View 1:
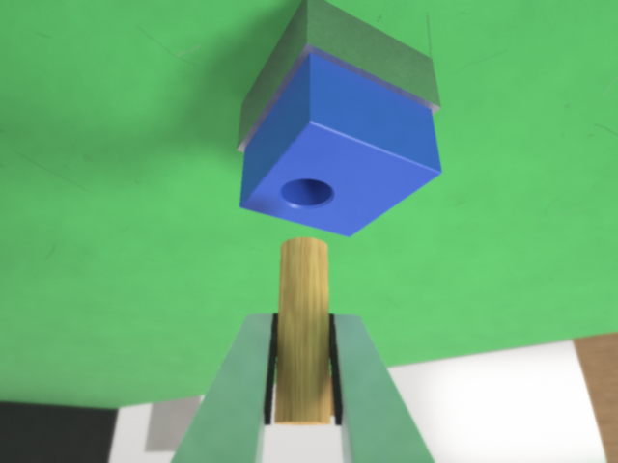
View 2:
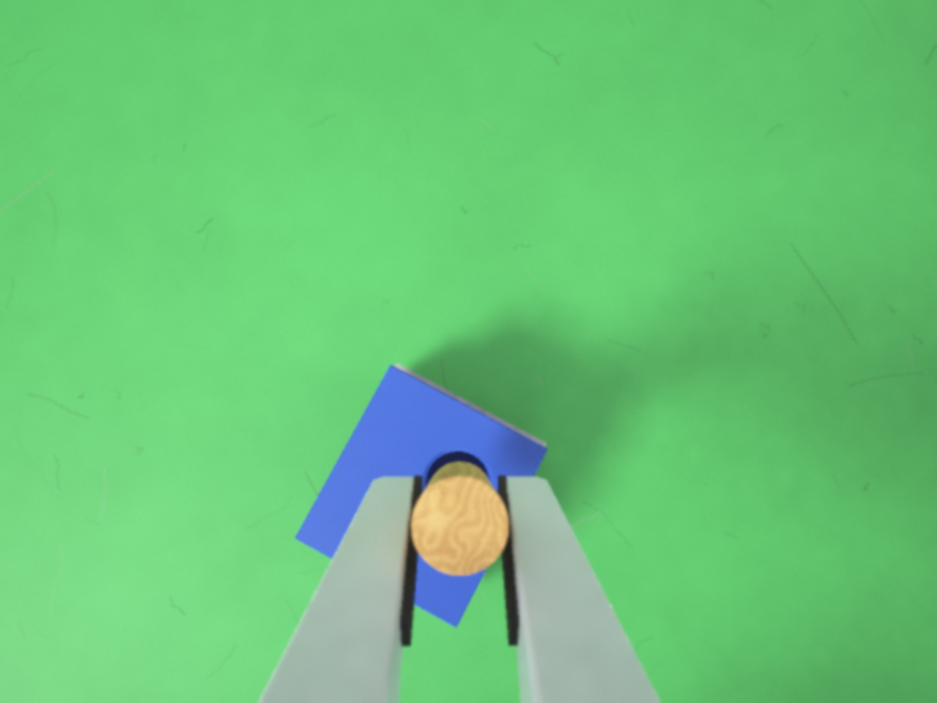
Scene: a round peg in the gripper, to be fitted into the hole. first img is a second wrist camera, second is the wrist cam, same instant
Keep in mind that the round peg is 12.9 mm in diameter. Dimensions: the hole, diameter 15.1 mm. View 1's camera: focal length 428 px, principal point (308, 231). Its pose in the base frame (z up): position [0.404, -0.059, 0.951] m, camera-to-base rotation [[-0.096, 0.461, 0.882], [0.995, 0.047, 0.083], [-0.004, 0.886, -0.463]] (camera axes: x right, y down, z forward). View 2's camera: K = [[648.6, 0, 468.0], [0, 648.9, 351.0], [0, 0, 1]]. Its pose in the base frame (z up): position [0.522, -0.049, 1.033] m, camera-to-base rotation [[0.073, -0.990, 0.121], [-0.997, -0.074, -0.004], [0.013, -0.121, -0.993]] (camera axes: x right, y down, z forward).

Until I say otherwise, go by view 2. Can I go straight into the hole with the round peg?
Yes. It's lined up and straight, so slide it straight in.
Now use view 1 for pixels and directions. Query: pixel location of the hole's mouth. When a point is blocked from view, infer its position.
(306, 195)
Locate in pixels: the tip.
(304, 247)
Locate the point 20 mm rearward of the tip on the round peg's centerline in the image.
(303, 319)
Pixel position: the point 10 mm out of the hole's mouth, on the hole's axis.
(306, 224)
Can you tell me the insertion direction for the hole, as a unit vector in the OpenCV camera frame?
[0.00, -0.89, 0.46]
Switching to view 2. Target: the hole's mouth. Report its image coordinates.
(457, 484)
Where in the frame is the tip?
(459, 494)
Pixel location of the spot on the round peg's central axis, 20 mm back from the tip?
(459, 505)
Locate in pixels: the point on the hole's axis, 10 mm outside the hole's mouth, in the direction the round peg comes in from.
(457, 488)
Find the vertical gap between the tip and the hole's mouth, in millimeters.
17
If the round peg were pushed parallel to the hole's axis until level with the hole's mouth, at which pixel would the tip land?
(459, 486)
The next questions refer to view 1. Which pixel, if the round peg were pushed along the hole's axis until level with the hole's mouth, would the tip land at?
(304, 194)
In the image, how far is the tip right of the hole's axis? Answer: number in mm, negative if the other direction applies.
0
